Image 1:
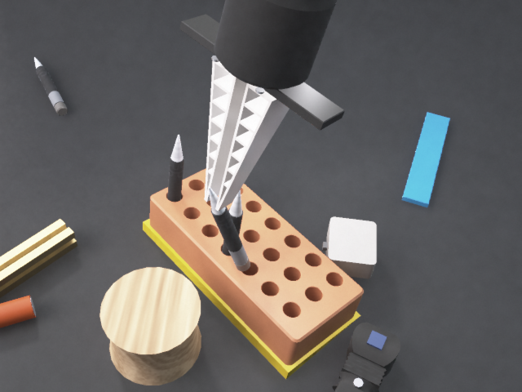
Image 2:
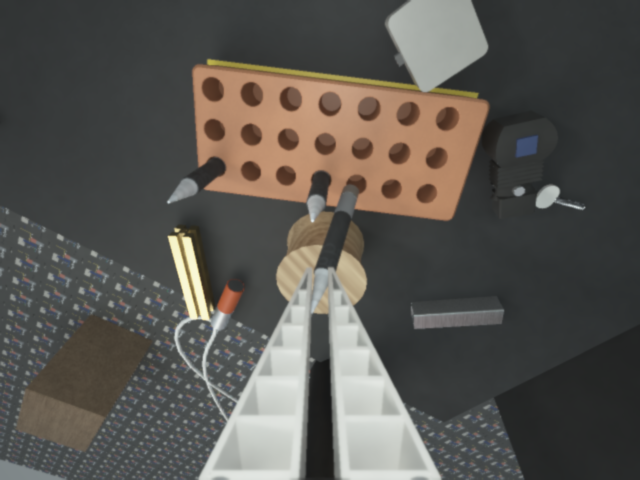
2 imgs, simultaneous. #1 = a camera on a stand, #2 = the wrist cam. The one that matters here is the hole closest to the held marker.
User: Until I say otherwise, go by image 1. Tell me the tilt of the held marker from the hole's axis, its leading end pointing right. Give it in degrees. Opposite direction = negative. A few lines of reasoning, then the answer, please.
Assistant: Leading end at (243, 265)
50 mm back along its center line: (227, 229)
If it were straight, that would be at (252, 223)
The difference has a component of 22.7 px left
At about 1.37 px/mm, that's 22.7 / 1.37 = 16.6 mm
Its back end leans asin(16.6 / 50) = 19° that way, so its leading end points right
So: 19
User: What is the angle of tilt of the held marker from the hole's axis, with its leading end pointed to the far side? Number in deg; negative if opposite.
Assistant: 9
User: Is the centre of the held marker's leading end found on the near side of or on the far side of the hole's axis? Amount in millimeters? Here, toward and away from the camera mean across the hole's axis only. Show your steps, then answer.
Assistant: Image 1: leading end at (243, 265), hole at (249, 268)
Image 2: leading end at (351, 190), hole at (356, 184)
Let g be the gap along the axis, d the offset away from image 1's camera, and s the offset to the right in image 1
s ≈ -4.8 mm
In image 1 it looks 1.1 mm out along the axis: 0.63 g + 0.77 d + 0.01 s = 1.1
In image 2 it looks 3.5 mm out along the axis: 0.31 g - 0.87 d - 0.4 s = 3.5
Solving: g = 2.8 mm, d = -0.8 mm
So: 0.8 mm to the near side
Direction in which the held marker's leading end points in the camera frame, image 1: [0.21, 0.61, 0.76]
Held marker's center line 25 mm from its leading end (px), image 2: (343, 214)
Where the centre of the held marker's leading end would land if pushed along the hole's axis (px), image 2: (351, 189)
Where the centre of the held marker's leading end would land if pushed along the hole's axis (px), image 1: (243, 268)
